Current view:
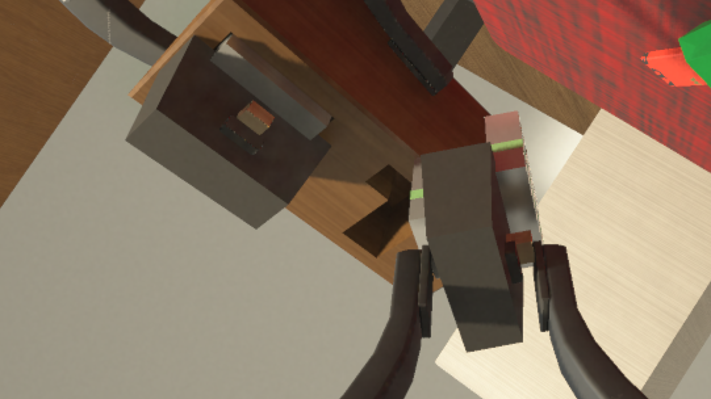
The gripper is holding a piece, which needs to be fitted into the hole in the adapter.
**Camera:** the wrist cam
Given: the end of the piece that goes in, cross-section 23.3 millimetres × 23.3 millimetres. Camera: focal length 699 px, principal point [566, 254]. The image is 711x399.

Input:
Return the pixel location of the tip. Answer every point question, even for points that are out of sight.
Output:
[474, 166]

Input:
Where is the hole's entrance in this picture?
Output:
[393, 222]

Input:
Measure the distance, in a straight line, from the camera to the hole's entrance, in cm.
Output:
17.0 cm

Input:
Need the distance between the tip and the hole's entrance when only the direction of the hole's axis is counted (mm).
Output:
2 mm

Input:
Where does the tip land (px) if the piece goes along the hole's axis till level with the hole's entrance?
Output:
[475, 159]

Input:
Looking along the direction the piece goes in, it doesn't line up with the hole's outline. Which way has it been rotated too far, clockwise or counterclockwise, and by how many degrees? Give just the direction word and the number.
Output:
clockwise 30

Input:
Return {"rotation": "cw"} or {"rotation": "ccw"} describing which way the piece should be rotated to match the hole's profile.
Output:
{"rotation": "ccw"}

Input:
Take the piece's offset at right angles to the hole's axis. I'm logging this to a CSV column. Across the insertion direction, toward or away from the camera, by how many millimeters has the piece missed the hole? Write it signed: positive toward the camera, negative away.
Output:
24

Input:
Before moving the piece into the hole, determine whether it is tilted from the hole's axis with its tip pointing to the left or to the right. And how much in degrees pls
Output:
Left, 6°

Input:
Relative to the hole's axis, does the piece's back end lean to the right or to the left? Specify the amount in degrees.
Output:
Right, 6°

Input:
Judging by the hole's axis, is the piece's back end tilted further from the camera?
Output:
No

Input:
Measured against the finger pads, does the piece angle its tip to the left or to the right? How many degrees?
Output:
0°

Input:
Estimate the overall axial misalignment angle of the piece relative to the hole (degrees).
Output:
9°
